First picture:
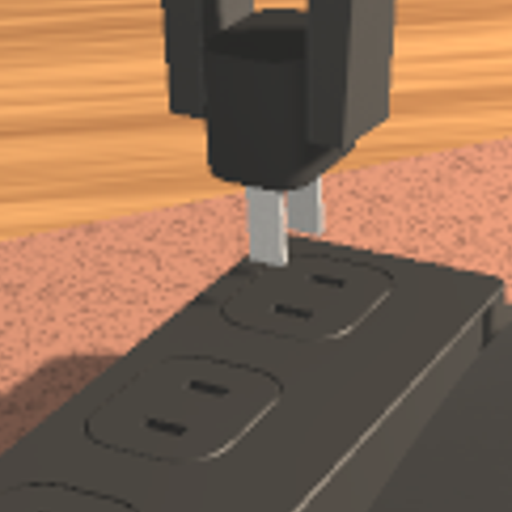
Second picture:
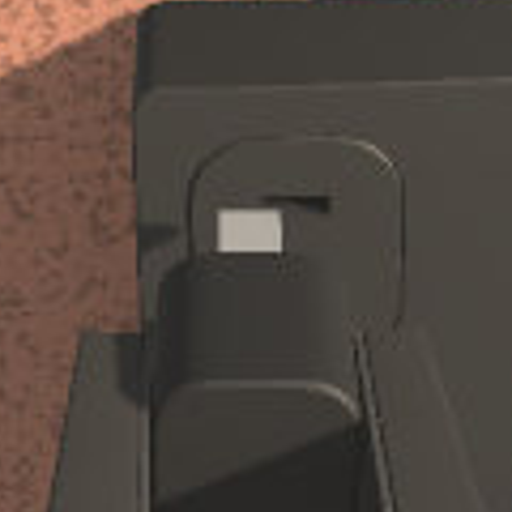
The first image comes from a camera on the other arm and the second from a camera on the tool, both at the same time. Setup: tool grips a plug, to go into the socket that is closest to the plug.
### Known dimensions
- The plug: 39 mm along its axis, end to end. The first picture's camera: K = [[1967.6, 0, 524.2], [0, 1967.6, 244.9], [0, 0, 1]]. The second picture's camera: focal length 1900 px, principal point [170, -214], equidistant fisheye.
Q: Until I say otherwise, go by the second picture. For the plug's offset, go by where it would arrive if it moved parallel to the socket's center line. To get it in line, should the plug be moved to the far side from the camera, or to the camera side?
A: To the far side from the camera, 3.2 mm.

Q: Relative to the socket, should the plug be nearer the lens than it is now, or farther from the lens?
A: Farther

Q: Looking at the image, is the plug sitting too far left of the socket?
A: Yes

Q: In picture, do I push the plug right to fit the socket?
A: Yes

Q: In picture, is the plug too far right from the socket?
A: No
